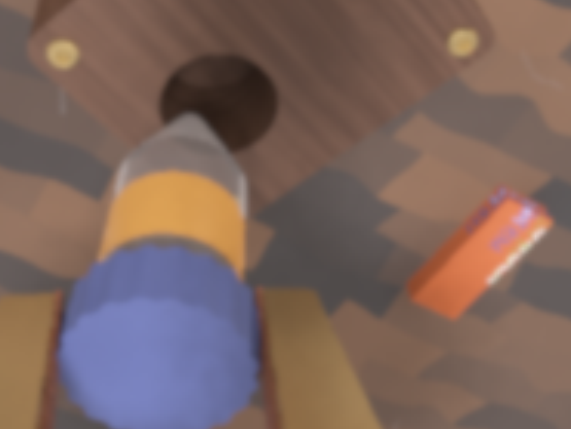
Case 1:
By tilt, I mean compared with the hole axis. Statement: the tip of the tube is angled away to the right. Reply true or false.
true
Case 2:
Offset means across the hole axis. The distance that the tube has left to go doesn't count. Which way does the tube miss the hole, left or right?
left
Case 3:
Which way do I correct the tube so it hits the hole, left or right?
right
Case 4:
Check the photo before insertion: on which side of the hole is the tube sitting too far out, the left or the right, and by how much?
The left, 5.4 mm
